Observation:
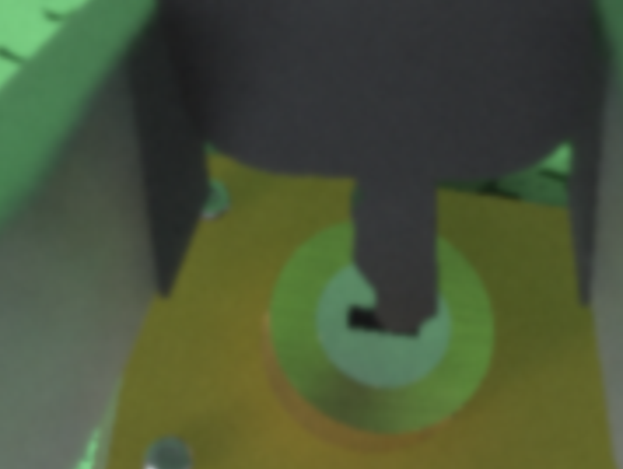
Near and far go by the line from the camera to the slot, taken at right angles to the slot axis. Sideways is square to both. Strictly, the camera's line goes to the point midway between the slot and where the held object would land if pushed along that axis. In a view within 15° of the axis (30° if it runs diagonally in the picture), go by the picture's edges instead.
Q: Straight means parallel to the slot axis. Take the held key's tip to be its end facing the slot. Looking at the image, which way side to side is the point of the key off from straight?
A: Right
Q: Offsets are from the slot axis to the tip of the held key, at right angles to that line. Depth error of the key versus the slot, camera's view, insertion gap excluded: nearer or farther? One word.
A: nearer
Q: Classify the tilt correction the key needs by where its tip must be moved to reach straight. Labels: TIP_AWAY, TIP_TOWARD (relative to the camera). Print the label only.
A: TIP_AWAY
